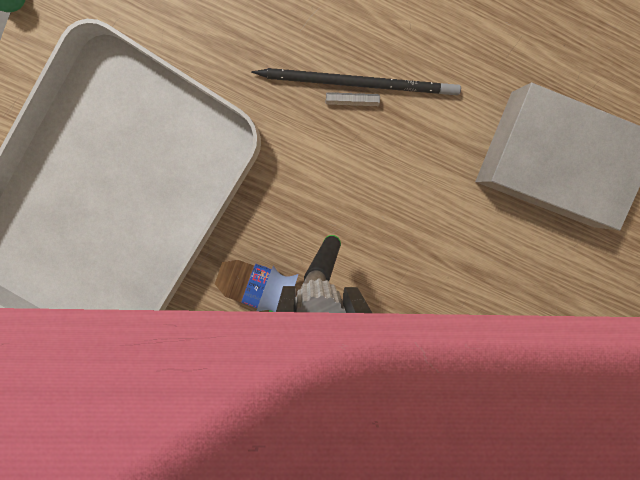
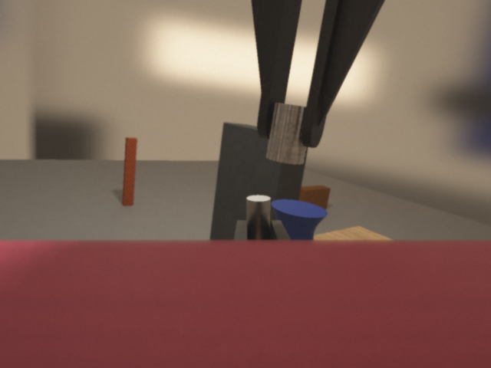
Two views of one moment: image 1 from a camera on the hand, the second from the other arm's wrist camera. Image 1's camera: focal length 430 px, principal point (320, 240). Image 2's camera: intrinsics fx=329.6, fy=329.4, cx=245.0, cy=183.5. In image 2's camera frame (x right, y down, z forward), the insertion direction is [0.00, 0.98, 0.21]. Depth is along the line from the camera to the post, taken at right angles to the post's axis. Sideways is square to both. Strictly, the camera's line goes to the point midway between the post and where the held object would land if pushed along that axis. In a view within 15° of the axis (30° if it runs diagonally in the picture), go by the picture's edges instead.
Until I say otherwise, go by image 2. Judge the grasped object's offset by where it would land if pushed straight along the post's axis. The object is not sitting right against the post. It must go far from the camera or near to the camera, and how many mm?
Near to the camera, by 5 mm.
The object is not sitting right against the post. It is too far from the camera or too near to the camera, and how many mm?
Too far from the camera, by 5 mm.
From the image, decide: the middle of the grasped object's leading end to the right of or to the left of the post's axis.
right
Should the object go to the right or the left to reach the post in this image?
The left
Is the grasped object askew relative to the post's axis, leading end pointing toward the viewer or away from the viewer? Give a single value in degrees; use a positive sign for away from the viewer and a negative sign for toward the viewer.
1
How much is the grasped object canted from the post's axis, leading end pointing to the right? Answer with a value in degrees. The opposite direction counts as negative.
-8
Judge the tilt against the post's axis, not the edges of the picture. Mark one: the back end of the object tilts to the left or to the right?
right
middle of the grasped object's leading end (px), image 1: (318, 301)
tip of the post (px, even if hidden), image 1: (302, 311)
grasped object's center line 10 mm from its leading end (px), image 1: (319, 310)
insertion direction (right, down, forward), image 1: [0.10, -0.17, 0.98]
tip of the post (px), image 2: (258, 198)
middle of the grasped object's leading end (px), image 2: (284, 160)
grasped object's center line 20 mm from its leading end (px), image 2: (294, 106)
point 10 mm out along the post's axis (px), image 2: (258, 172)
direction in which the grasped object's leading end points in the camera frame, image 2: [-0.14, 0.96, 0.24]
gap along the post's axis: 14 mm
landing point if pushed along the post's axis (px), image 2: (283, 195)
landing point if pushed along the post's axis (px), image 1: (322, 288)
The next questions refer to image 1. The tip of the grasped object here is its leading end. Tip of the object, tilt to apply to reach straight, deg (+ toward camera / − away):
5°
